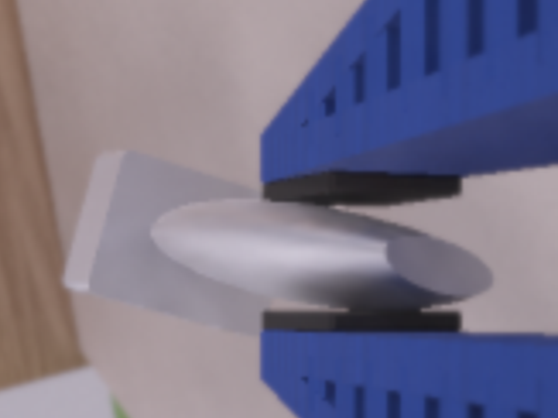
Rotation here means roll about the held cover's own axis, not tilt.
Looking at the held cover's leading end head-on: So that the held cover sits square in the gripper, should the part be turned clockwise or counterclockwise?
clockwise
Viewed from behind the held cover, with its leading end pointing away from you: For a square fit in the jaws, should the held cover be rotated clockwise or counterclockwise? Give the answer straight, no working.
counterclockwise
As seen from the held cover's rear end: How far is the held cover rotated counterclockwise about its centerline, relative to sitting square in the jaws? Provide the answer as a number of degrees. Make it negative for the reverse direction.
-15
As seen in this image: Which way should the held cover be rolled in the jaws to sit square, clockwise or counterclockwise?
counterclockwise
